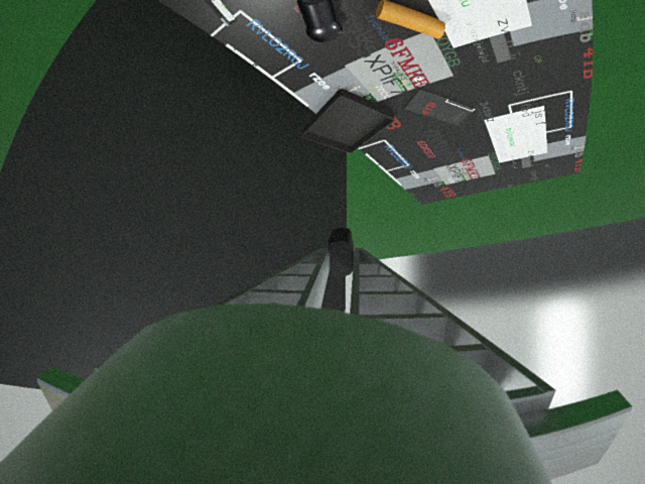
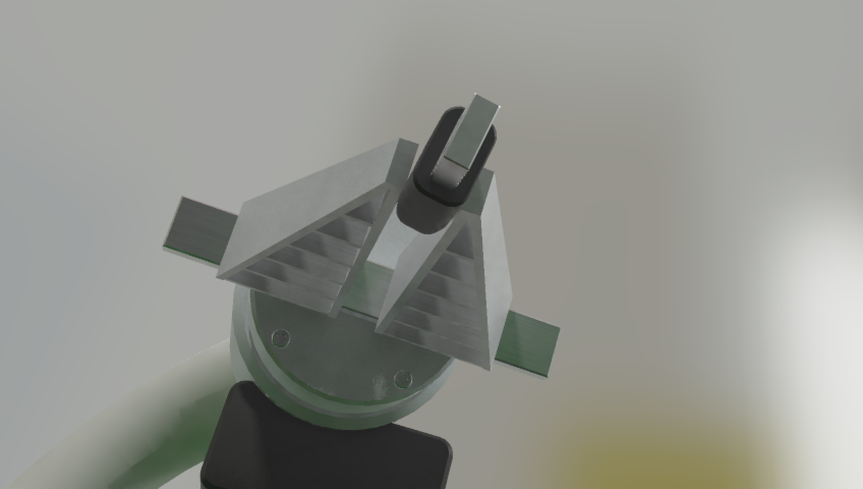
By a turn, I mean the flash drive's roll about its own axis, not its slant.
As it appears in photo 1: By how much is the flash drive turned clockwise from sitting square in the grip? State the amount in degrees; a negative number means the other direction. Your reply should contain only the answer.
-8
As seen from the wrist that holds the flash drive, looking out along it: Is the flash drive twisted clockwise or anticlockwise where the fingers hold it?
anticlockwise
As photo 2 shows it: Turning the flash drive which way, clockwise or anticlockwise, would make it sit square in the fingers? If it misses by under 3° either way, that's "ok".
anticlockwise
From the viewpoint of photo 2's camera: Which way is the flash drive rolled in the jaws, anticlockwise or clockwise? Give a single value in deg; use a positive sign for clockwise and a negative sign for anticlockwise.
8
